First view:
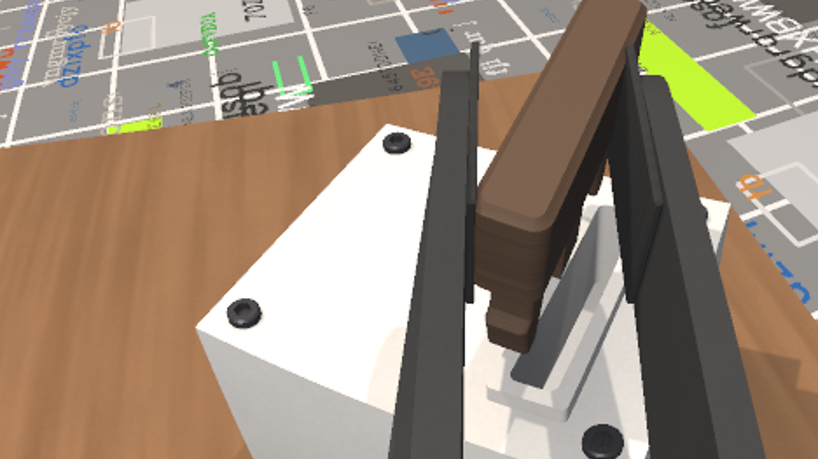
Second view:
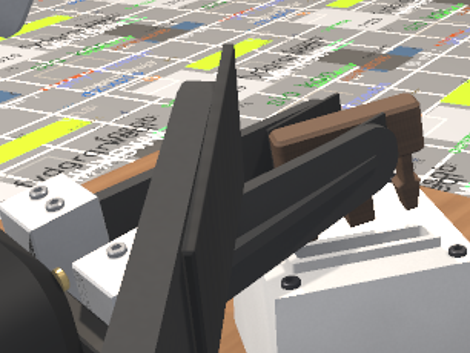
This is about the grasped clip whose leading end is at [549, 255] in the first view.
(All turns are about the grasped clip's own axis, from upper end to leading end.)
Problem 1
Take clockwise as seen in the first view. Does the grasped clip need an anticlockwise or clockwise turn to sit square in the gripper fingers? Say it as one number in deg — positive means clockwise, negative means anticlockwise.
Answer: -23
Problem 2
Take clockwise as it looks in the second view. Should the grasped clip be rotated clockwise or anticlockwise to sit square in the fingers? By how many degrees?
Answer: anticlockwise, 23 deg
